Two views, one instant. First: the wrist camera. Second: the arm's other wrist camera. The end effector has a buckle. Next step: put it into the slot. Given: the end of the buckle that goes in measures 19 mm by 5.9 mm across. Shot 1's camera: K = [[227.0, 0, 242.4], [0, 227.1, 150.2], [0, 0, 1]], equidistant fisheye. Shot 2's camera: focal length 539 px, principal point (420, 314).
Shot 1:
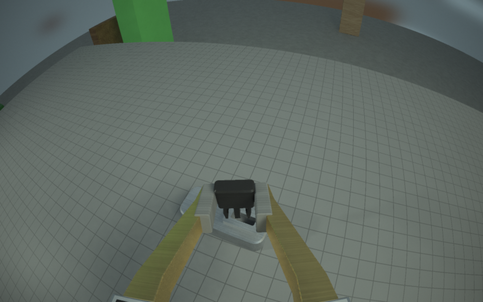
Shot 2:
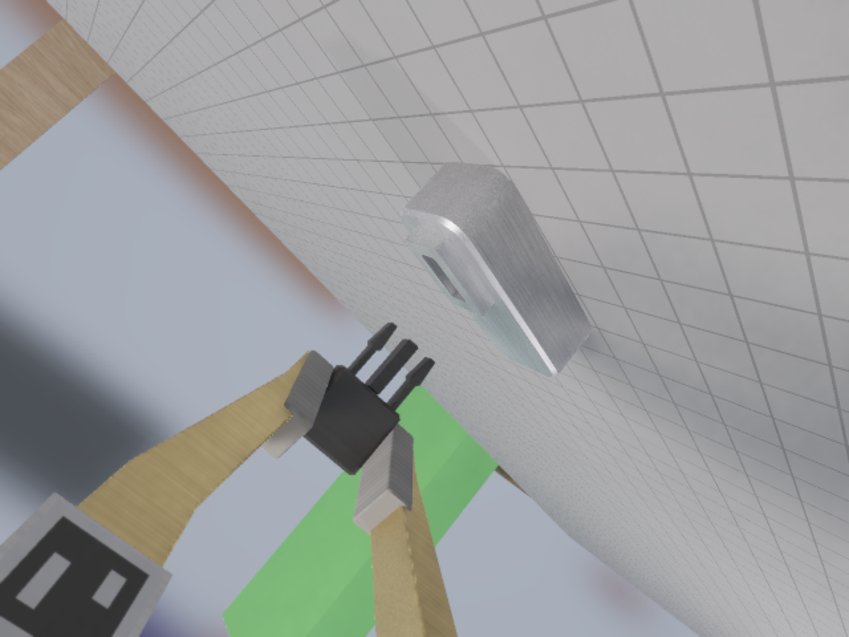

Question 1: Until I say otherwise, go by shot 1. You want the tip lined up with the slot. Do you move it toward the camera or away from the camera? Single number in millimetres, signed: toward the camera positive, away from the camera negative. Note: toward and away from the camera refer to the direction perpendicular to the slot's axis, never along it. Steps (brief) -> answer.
Shot 1: tip at (237, 214), slot at (243, 218)
Shot 2: tip at (411, 342), slot at (444, 278)
Let g be the gap along the axis, d the offset away from shot 1's camera, and s the offset to the right in shot 1
s ≈ -4.0 mm
In shot 1 it looks 2.6 mm out along the axis: 0.43 g + 0.9 d + 0.02 s = 2.6
In shot 2 it looks 19.7 mm out along the axis: 0.96 g + 0.28 d - 0.04 s = 19.7
Solving: g = 22.6 mm, d = -7.8 mm
Answer: -7.8
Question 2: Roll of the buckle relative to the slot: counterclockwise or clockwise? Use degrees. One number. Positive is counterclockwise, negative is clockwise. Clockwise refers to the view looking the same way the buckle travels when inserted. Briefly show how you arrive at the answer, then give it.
Across its tip, its midline runs from (225, 215) to (249, 214)
Matched to the slot, that would run from (226, 210) to (249, 218)
So it's rolled about 24° counterclockwise
Answer: +24
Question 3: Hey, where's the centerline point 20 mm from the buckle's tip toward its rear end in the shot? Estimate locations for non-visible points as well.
(236, 201)
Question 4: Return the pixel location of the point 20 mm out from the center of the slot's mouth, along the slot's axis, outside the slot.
(242, 206)
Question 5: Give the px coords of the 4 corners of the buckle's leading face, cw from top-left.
(225, 211), (249, 210), (250, 218), (225, 218)
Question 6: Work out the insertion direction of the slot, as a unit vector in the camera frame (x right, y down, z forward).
[0.03, 0.67, 0.74]
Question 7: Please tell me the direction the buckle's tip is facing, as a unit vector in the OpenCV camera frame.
[0.04, 0.67, 0.74]
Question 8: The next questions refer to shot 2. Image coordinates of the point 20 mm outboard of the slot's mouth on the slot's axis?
(401, 327)
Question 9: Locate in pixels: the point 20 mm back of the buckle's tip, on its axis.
(365, 396)
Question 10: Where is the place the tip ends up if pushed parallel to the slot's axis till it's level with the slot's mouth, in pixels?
(461, 285)
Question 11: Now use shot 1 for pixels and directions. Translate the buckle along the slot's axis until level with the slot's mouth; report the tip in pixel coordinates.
(239, 227)
